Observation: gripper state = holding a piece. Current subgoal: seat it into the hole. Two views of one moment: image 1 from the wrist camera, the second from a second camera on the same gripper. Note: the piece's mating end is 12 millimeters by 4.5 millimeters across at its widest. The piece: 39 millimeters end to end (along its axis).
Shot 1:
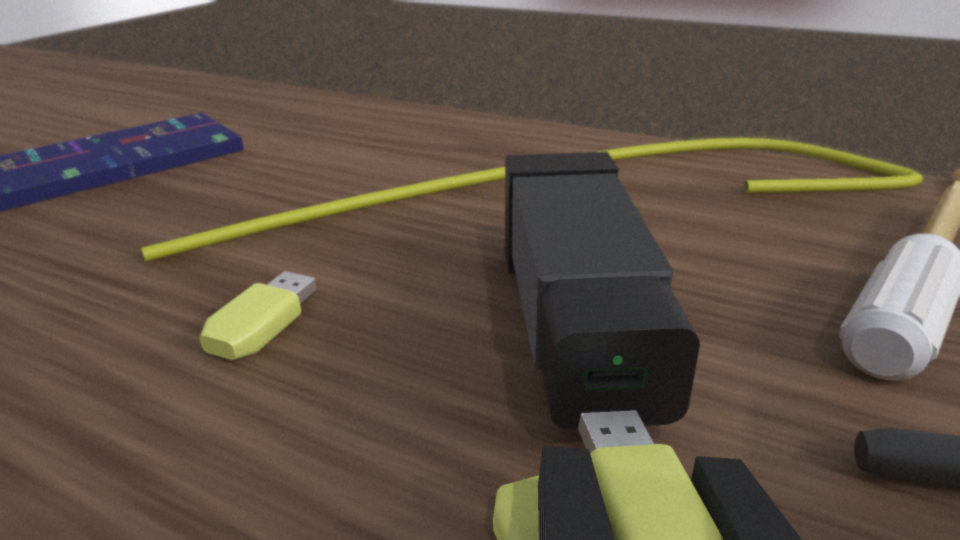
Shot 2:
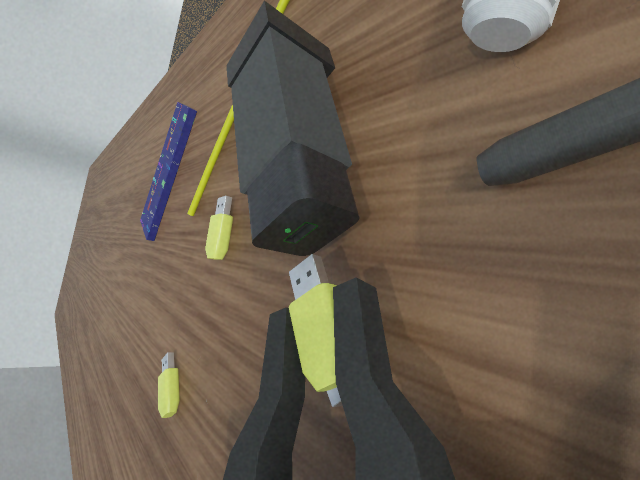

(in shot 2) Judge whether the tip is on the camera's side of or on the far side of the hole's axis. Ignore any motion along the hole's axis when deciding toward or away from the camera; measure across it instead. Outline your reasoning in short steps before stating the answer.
Shot 2: tip at [304, 264], hole at [300, 233]
Shot 1: tip at [606, 419], hole at [615, 378]
Let g be the gap along the axis, d the offset away from shot 2's camera, and s the offset to the right in shot 2
s ≈ -0.4 mm
In shot 2 it looks 10.4 mm out along the axis: 0.87 g + 0.5 d = 10.4
In shot 1 it looks -4.4 mm across the axis (right is positive): -0.93 d + 0.38 s = -4.4
Solving: g = 9.3 mm, d = 4.6 mm
So: far side
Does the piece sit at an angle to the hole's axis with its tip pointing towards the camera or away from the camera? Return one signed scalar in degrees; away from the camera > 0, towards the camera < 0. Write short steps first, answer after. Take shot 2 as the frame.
Tip at [304, 264]
30 mm back along its center line: [327, 352]
If it were straight, that would be at [320, 355]
The difference has a component of 1.5 px towards the camera
At about 0.62 px/mm, that's 1.5 / 0.62 = 2.4 mm
Its rear end leans asin(2.4 / 30) = 5° that way, so its tip points away from the camera
So: +5
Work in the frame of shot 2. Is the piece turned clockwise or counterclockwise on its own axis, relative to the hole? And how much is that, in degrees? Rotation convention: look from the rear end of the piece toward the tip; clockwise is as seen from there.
clockwise, 6°
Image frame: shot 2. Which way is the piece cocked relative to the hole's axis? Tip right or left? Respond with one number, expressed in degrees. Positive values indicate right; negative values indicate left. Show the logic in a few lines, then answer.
Tip at [304, 264]
30 mm back along its center line: [327, 352]
If it were straight, that would be at [320, 355]
The difference has a component of 7.6 px right
At about 3.44 px/mm, that's 7.6 / 3.44 = 2.2 mm
Its rear end leans asin(2.2 / 30) = 4° that way, so its tip points left
So: -4
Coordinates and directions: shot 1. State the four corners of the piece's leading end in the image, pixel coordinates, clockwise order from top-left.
[580, 412], [636, 409], [632, 426], [577, 428]
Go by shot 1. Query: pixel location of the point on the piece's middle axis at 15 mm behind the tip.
[632, 473]
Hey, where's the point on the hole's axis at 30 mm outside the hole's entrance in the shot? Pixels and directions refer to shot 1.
[653, 486]
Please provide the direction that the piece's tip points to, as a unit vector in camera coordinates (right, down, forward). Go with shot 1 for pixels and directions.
[-0.16, -0.50, 0.85]
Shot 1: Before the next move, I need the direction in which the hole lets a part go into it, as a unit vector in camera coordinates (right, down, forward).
[-0.05, -0.50, 0.86]
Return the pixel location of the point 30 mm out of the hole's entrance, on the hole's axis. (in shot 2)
[315, 320]
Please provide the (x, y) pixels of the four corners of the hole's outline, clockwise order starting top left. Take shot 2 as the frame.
[284, 240], [305, 222], [317, 225], [295, 243]
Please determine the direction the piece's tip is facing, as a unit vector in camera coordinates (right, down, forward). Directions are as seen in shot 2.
[-0.25, -0.81, 0.53]
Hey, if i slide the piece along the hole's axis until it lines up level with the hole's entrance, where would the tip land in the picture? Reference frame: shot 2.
[300, 239]
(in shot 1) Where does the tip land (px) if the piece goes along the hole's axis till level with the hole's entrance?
[597, 389]
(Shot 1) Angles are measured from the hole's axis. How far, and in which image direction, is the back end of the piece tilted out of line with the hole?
6° to the right
